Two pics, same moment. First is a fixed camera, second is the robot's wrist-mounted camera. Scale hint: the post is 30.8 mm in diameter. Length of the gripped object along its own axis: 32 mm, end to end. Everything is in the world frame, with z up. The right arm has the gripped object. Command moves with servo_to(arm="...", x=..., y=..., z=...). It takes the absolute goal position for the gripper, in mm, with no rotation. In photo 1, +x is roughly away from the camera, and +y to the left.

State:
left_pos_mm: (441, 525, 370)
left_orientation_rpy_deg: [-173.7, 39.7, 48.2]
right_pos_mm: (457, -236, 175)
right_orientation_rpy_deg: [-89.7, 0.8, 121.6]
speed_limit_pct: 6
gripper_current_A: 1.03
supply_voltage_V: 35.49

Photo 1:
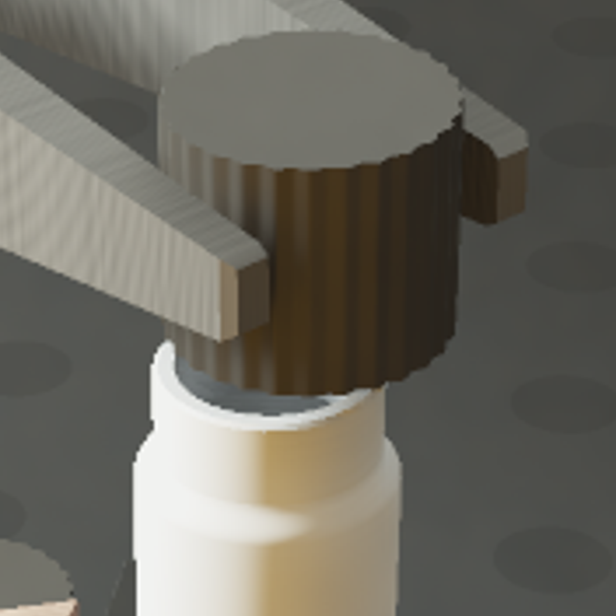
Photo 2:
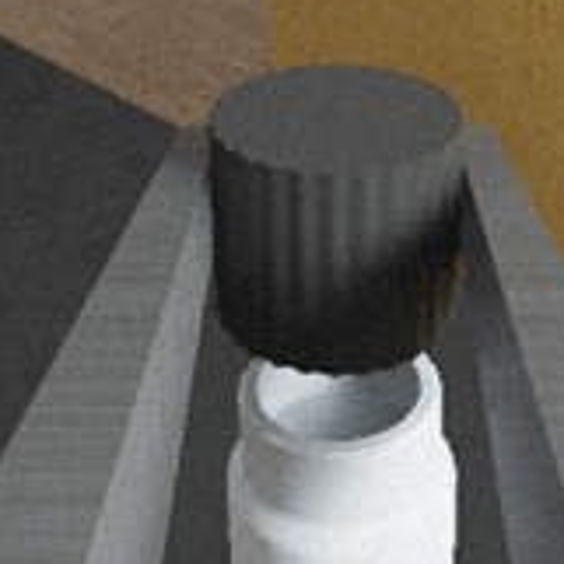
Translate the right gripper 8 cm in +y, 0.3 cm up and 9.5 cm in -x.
servo_to(arm="right", x=362, y=-156, z=178)

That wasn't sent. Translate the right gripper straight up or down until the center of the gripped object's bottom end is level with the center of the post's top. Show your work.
Now at (457, -236, 175)
Move by (0, 0, -10)
x: 457 + 0 = 457
y: -236 + 0 = -236
z: 175 - 10 = 165
Final answer: servo_to(arm="right", x=457, y=-236, z=165)

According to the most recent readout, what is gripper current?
1.03 A
